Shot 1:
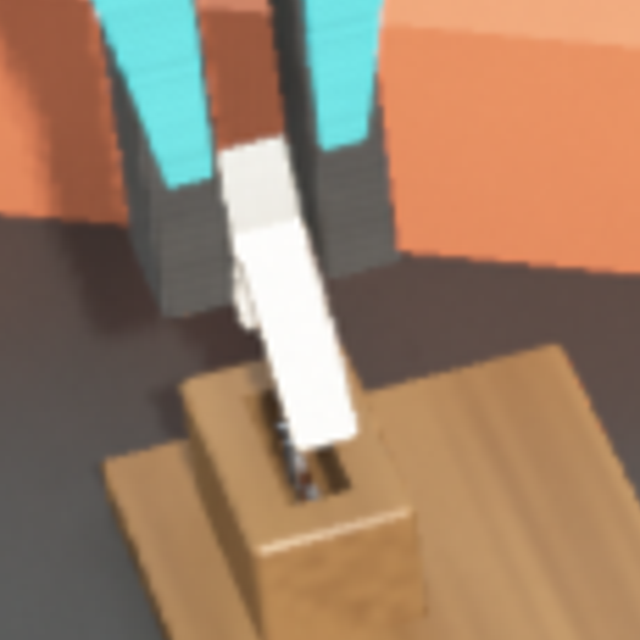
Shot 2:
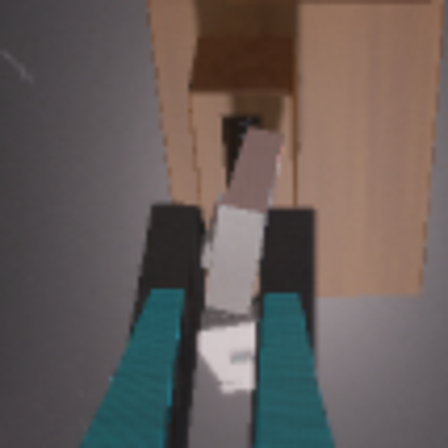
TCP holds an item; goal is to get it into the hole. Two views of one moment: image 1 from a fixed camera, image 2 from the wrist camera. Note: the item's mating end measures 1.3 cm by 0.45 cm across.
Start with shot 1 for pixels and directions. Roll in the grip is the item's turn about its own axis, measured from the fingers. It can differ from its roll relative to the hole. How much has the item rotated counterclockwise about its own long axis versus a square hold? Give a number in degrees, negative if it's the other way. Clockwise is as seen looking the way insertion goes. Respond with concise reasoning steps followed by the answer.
Across its leading end, its midline runs from (291, 412) to (349, 397)
Square in the fingers, that would run from (291, 414) to (348, 395)
So it's rolled about 9° clockwise
Final answer: -9
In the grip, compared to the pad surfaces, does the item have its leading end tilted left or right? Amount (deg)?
Right, 5°
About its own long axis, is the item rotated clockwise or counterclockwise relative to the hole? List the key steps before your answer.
Across its leading end, its midline runs from (291, 412) to (349, 397)
Matched to the hole, that would run from (291, 414) to (348, 395)
So it's rolled about 9° clockwise
Final answer: Clockwise
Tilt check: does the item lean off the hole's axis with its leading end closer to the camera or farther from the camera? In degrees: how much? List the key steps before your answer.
Leading end at (320, 404)
10 mm back along its center line: (288, 291)
If it were straight, that would be at (307, 304)
The difference has a component of 18.9 px farther from the camera
At about 8.57 px/mm, that's 18.9 / 8.57 = 2.2 mm
Its back end leans asin(2.2 / 10) = 13° that way, so its leading end points closer to the camera
Final answer: Closer, 13°
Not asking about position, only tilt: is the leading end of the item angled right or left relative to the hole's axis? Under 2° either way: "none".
Right
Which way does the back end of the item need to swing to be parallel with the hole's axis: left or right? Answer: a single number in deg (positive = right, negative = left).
7
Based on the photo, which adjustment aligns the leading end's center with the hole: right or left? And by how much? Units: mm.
Left, 2.1 mm
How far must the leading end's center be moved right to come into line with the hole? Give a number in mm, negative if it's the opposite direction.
-2.1
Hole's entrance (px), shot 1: (296, 442)
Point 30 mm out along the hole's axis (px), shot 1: (256, 136)
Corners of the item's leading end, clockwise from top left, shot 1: (284, 373), (341, 358), (357, 437), (298, 452)
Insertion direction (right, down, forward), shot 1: [-0.02, 0.76, 0.65]
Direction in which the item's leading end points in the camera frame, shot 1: [0.16, 0.86, 0.49]
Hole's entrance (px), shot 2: (243, 154)
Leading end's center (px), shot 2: (259, 173)
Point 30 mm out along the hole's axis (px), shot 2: (226, 346)
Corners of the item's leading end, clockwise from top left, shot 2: (248, 125), (285, 133), (270, 218), (234, 211)
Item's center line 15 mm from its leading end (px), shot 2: (240, 241)
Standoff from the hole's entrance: 3.2 mm
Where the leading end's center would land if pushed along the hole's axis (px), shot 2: (260, 155)
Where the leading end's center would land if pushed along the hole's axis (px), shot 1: (324, 436)
